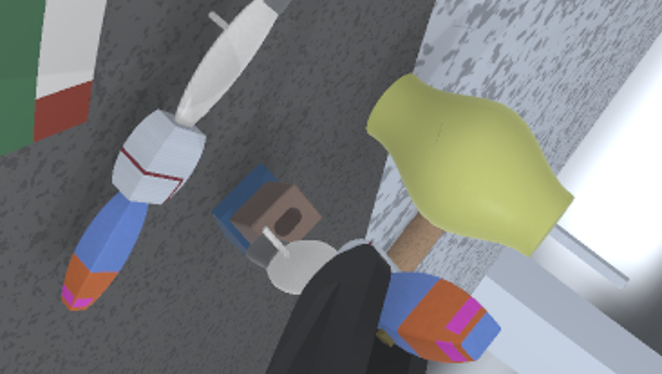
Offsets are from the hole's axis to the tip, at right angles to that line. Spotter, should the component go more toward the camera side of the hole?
No
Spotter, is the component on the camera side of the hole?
Yes
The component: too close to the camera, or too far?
Too close
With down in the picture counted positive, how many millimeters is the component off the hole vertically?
7 mm
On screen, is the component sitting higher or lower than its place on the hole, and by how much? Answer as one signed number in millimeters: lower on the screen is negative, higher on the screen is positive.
-7 mm
